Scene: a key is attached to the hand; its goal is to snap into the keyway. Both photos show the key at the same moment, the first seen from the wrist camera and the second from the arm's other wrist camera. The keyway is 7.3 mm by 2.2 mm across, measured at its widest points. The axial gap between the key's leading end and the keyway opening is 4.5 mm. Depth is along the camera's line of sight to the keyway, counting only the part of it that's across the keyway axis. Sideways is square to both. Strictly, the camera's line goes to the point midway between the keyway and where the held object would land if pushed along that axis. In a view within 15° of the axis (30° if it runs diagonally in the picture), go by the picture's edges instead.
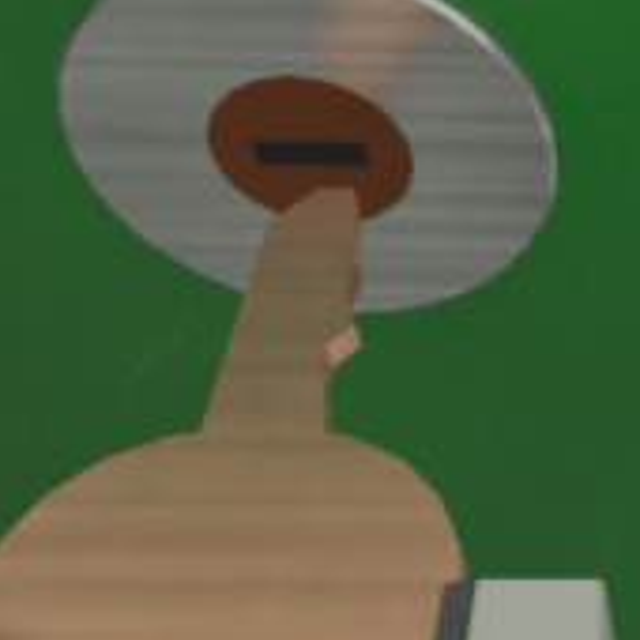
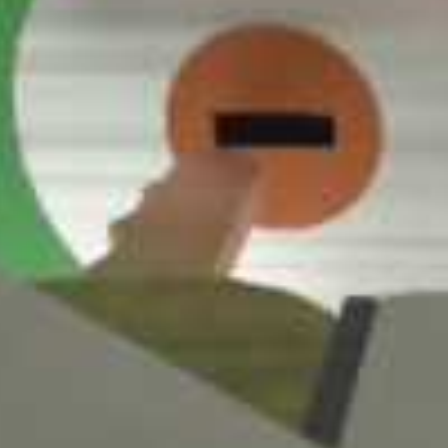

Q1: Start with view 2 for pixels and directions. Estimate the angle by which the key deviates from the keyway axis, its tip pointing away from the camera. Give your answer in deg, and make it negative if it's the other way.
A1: 0
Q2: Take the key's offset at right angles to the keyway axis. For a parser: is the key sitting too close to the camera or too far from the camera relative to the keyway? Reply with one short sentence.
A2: It is too far from the camera.
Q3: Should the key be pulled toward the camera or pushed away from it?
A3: pulled
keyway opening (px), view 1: [311, 153]
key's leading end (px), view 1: [339, 198]
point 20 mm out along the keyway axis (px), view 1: [236, 394]
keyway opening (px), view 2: [274, 129]
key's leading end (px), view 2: [213, 162]
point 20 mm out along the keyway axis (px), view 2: [208, 262]
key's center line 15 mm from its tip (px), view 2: [156, 266]
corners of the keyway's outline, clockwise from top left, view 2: [211, 111], [334, 113], [336, 147], [214, 146]
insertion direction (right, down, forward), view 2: [-0.02, -0.48, 0.88]
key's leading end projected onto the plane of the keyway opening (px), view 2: [228, 136]
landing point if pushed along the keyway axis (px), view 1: [353, 149]
